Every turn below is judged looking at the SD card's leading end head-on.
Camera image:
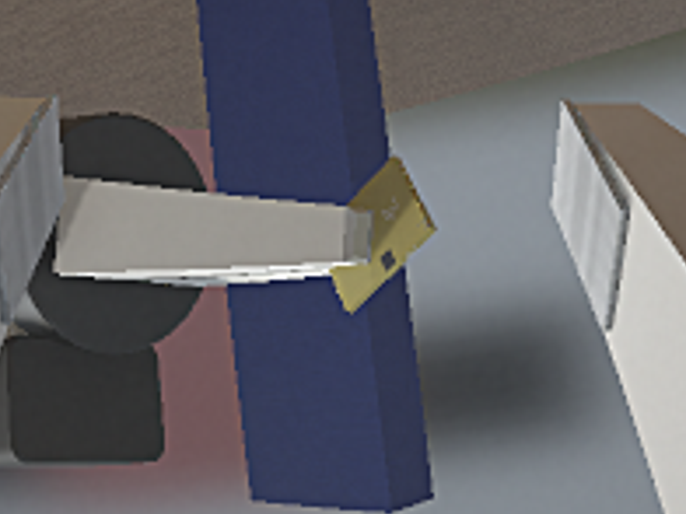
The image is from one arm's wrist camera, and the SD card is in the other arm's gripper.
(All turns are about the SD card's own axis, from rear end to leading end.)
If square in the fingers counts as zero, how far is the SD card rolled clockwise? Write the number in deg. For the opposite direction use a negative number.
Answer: 8
